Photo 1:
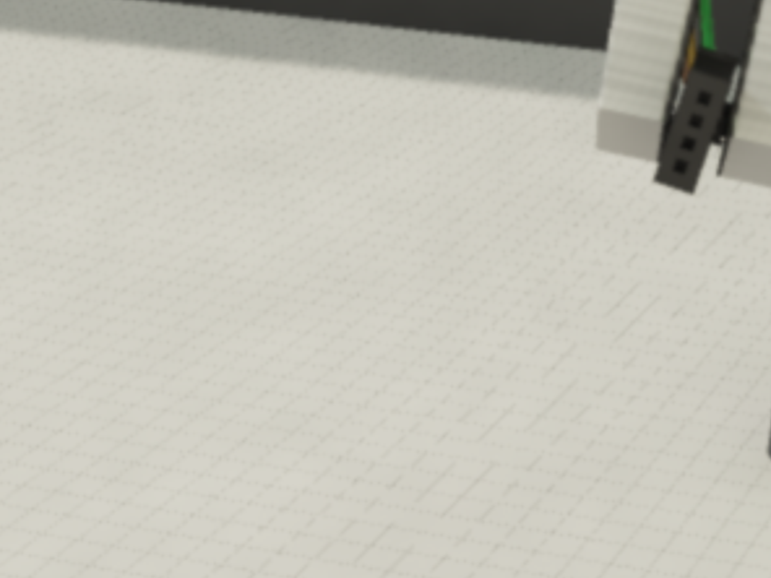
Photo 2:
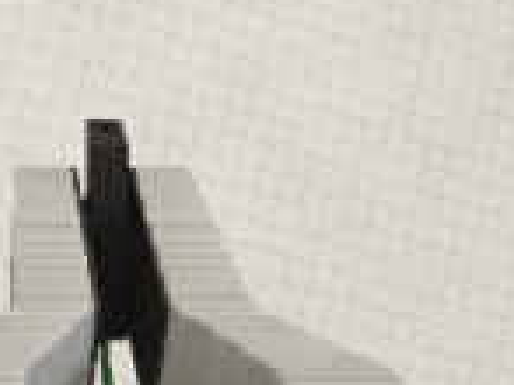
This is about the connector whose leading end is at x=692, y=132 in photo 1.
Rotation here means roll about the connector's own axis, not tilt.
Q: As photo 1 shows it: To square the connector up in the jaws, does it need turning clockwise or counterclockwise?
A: counterclockwise

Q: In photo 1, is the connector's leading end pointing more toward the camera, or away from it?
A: toward

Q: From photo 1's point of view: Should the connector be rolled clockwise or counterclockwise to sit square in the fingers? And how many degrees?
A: counterclockwise, 6°
